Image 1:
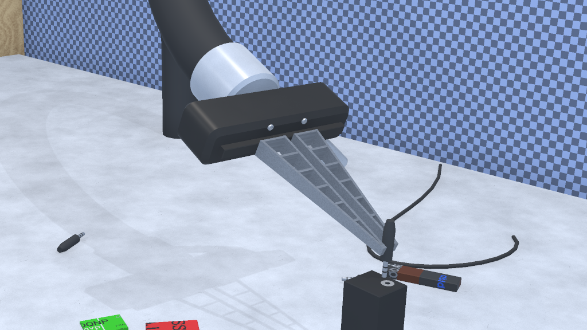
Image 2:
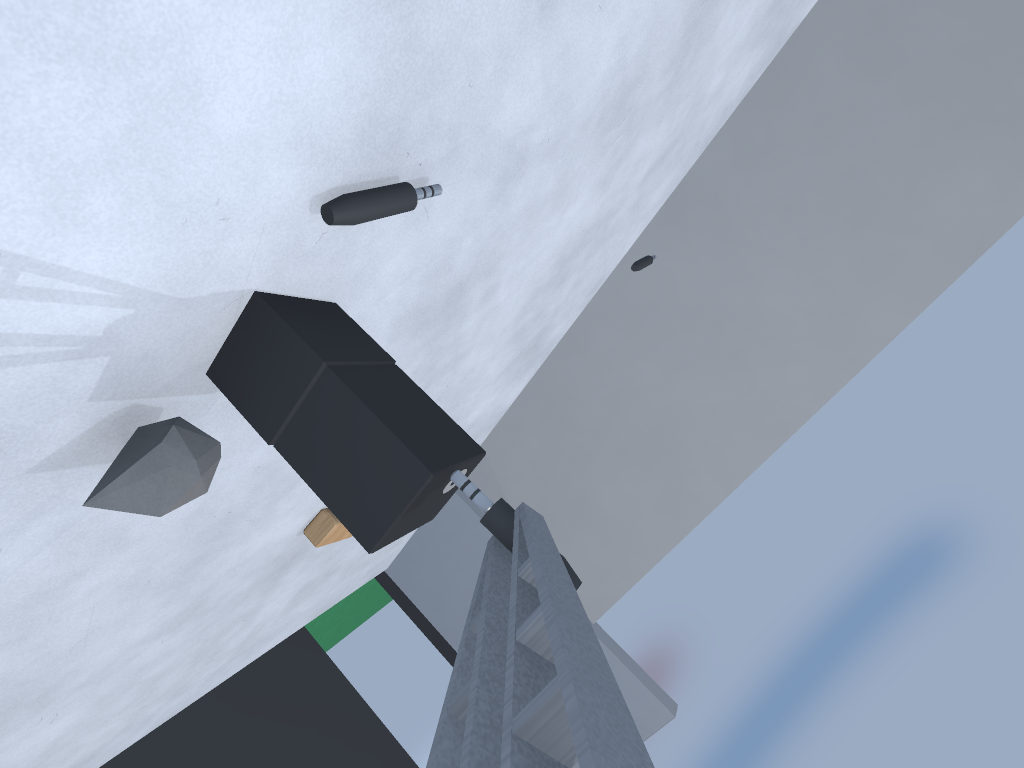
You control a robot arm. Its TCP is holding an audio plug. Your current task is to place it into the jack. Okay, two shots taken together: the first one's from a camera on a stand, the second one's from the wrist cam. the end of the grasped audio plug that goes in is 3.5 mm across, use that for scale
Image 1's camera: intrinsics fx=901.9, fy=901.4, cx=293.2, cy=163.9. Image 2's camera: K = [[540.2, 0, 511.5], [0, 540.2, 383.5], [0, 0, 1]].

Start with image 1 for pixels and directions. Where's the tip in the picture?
(384, 277)

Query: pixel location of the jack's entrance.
(387, 283)

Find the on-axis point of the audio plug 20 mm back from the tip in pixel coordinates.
(386, 251)

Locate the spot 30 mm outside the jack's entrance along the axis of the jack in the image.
(390, 243)

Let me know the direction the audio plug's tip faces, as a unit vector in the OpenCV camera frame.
[-0.07, 0.94, 0.33]

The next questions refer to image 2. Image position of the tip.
(453, 473)

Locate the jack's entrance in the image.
(455, 481)

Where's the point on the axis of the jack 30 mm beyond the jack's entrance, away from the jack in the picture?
(530, 557)

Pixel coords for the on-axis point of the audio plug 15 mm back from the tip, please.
(493, 512)

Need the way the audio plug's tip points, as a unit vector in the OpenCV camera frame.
[-0.73, -0.65, 0.21]

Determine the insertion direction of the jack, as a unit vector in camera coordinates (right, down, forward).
[-0.72, -0.65, 0.24]

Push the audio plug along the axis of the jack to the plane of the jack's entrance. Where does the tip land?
(453, 473)

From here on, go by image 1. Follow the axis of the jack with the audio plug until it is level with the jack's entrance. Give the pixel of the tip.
(383, 277)

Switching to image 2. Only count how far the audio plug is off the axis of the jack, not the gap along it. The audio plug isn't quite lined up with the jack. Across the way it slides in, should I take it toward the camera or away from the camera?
away

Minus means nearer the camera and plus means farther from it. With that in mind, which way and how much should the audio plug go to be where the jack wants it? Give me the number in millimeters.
+9.6 mm
